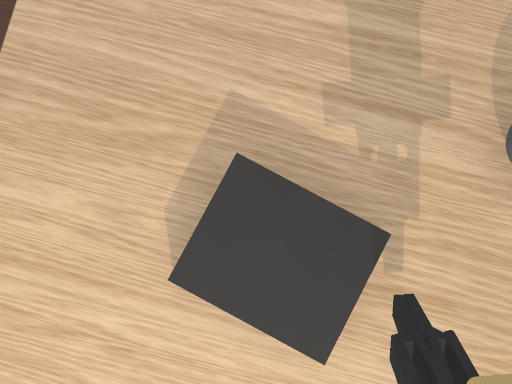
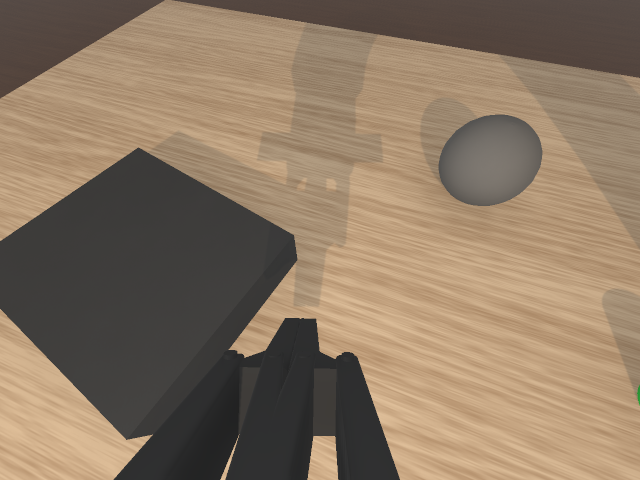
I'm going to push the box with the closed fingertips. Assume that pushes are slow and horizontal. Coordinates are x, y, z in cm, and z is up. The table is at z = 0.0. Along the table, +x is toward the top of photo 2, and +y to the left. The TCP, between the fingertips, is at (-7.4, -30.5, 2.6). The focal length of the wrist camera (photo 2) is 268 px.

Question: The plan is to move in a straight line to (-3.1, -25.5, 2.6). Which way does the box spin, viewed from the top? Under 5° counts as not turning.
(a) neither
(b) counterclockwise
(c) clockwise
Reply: b

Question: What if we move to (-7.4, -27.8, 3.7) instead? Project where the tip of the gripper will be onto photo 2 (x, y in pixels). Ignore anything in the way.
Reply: (245, 334)
